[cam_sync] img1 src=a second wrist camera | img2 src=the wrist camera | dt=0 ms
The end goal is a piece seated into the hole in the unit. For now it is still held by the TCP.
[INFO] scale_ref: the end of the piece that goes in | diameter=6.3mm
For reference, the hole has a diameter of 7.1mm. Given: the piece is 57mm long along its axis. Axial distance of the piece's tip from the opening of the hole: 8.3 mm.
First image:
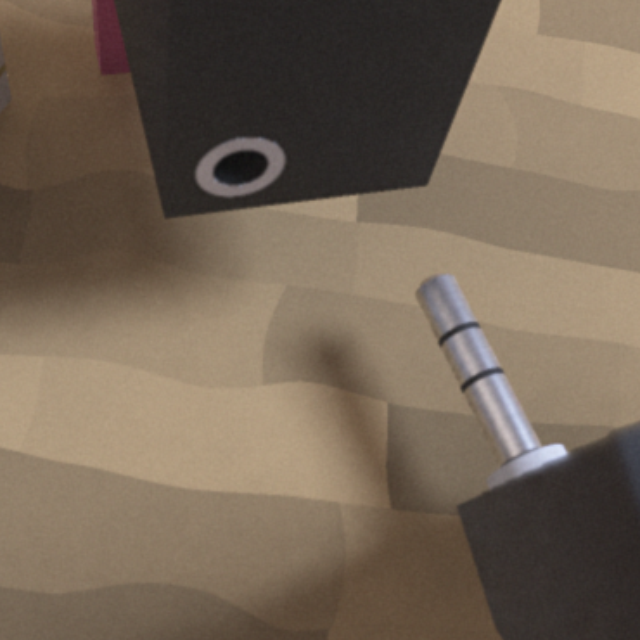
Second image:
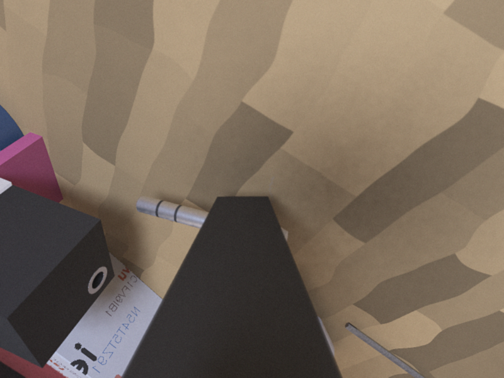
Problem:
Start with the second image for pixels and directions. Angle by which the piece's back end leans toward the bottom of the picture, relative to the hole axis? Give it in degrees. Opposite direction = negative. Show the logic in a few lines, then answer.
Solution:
Tip at [139, 203]
20 mm back along its center line: [186, 215]
If it were straight, that would be at [187, 221]
The difference has a component of 4.0 px toward the top of the picture
At about 2.76 px/mm, that's 4.0 / 2.76 = 1.4 mm
Its back end leans asin(1.4 / 20) = 4° that way, so its tip points toward the bottom of the picture
Final answer: -4
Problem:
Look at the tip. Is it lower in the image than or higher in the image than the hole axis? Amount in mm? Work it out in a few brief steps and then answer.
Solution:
Tip at [139, 203], hole at [97, 280]
Gap along the axis ≈ 8.3 mm
Pushed straight in, it lands at [120, 195]
Its miss has a component of 86.6 px toward the top of the picture
Scale that way ≈ 2.68 px/mm
Offset = 86.6 / 2.68 = 32.3 mm
Final answer: Higher, 32.3 mm
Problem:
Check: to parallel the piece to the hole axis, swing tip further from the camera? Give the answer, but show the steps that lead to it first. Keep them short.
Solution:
Tip at [139, 203]
20 mm back along its center line: [186, 215]
If it were straight, that would be at [187, 221]
The difference has a component of 2.1 px nearer to the camera
At about 0.93 px/mm, that's 2.1 / 0.93 = 2.3 mm
Its back end leans asin(2.3 / 20) = 7° that way, so its tip points further from the camera
Final answer: No
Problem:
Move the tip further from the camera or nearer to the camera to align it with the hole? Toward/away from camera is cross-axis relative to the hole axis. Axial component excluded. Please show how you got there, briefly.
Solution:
The second image: tip at [139, 203], hole at [97, 280]
The first image: tip at [432, 281], hole at [240, 168]
Let g be the gap along the axis, d the offset away from the second image's camera, and s the offset downward in the second image
s ≈ -32.3 mm
In the second image it looks -0.2 mm out along the axis: 0.9 g + 0.44 d + 0.05 s = -0.2
In the first image it looks 22.4 mm across the axis (right is positive): -0.96 d - 0.29 s = 22.4
Solving: g = 8.2 mm, d = -13.6 mm
Final answer: Further
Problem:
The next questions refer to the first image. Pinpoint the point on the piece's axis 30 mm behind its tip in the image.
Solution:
[524, 464]
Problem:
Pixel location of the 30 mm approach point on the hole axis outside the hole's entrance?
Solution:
[299, 383]
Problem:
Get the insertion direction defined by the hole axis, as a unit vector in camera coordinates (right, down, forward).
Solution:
[-0.25, -0.89, 0.39]
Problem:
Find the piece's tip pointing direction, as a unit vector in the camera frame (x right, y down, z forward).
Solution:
[-0.37, -0.86, 0.35]
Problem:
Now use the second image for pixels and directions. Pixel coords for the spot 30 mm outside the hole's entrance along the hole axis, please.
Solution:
[165, 309]
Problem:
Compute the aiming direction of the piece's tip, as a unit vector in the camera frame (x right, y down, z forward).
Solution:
[-0.94, -0.22, 0.27]
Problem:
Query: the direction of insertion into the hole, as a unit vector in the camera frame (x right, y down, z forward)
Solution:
[-0.93, -0.32, 0.18]
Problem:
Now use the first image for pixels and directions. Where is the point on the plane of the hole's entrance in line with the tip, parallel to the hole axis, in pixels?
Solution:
[415, 234]
